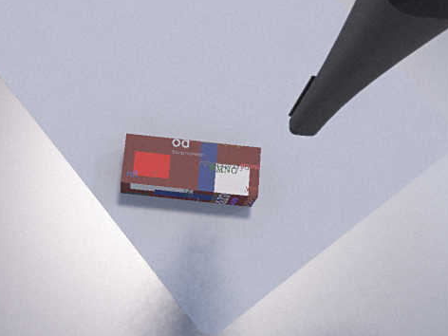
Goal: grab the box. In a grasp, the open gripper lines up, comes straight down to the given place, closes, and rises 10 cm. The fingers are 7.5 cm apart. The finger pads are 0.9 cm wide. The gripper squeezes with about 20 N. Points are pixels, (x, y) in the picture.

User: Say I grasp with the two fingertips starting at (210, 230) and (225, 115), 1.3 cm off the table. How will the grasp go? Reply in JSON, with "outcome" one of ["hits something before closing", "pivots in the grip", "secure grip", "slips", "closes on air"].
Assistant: {"outcome": "secure grip"}
